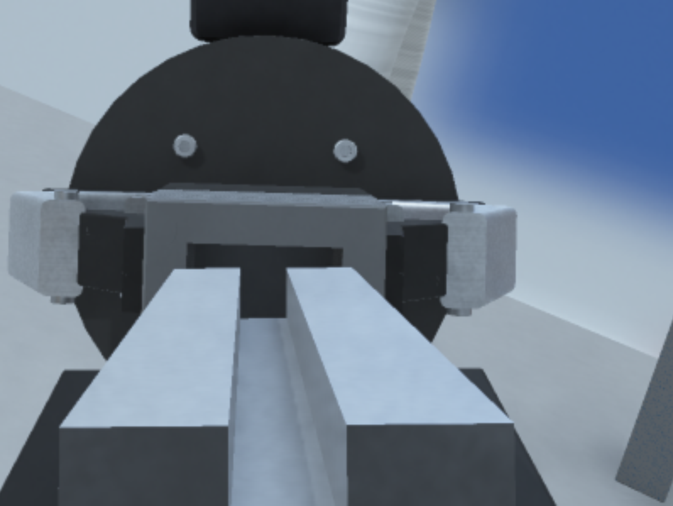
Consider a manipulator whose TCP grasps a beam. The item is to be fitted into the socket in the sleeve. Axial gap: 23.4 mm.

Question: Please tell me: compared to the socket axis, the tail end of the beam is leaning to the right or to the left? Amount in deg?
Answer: 1° right
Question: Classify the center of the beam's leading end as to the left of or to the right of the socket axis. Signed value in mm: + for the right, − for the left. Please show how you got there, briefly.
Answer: Tip at (263, 358), socket at (262, 324)
Gap along the axis ≈ 23.4 mm
Pushed straight in, it lands at (263, 320)
Its miss has a component of 0.8 px to the right
Scale that way ≈ 7.49 px/mm
Offset = 0.8 / 7.49 = 0.1 mm
Answer: +0.1
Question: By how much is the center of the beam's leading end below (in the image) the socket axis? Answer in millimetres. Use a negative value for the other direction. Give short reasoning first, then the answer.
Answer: Tip at (263, 358), socket at (262, 324)
Gap along the axis ≈ 23.4 mm
Pushed straight in, it lands at (263, 320)
Its miss has a component of 3.2 px toward the top of the picture
Scale that way ≈ 7.53 px/mm
Offset = 3.2 / 7.53 = 0.4 mm
Answer: -0.4
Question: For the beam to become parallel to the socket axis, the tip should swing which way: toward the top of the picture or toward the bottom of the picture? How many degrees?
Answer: 2° up
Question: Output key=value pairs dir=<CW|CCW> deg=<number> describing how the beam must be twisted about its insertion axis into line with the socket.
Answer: dir=CW deg=2
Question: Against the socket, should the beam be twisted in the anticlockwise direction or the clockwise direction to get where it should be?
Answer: clockwise
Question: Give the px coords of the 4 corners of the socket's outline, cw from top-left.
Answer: (186, 243), (343, 247), (338, 405), (181, 400)
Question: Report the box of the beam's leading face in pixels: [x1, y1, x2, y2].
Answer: [174, 267, 353, 449]
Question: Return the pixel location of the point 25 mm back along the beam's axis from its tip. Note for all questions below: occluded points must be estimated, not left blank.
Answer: (267, 406)
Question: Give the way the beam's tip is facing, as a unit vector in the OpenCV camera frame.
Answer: [-0.02, 0.06, 1.00]
